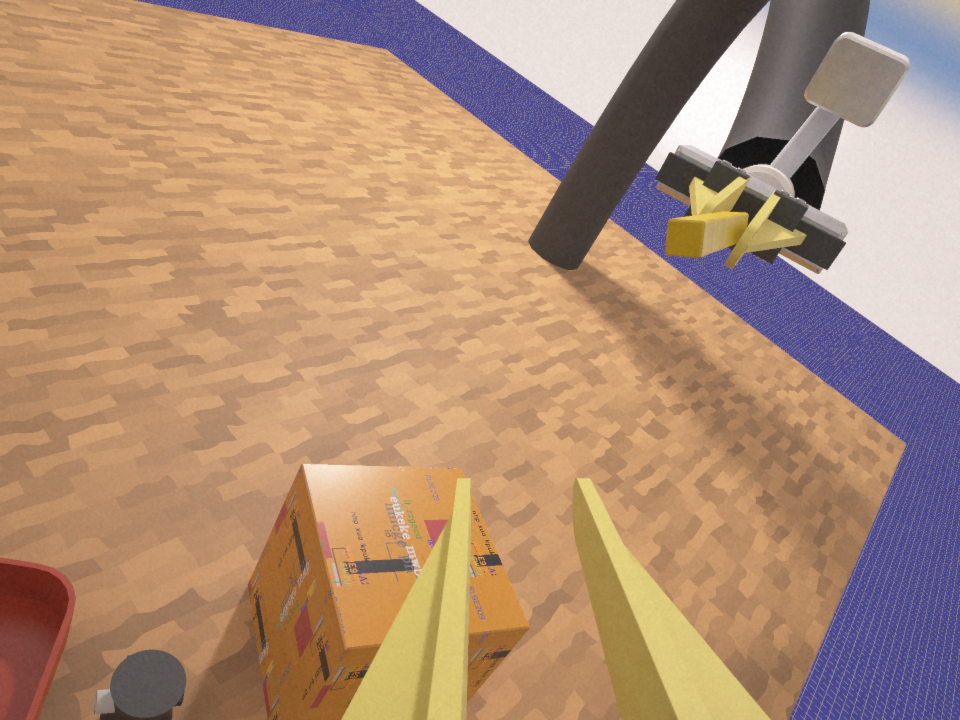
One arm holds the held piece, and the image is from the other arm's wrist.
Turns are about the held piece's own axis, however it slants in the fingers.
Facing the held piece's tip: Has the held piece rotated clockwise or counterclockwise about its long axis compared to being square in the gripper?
Counterclockwise
